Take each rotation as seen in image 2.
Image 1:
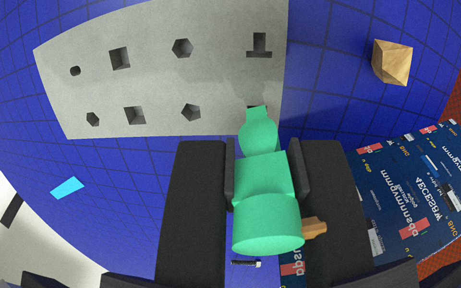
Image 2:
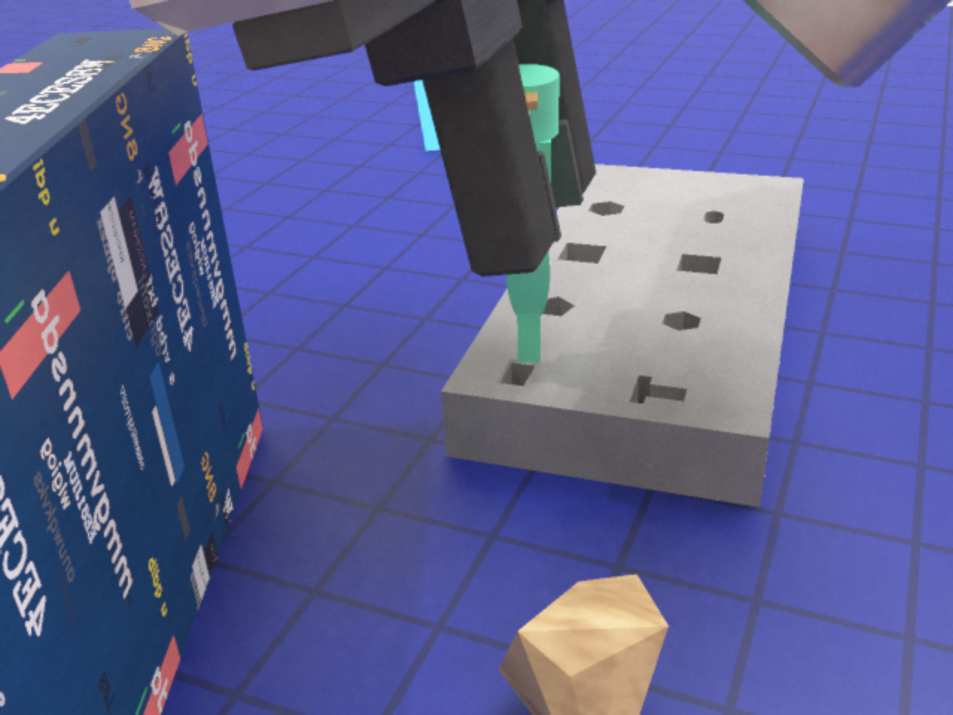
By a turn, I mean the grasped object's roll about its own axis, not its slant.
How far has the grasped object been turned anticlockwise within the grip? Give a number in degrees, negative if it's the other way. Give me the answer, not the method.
15
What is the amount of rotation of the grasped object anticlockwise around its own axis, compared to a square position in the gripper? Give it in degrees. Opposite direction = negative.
15
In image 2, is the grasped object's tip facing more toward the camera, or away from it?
away
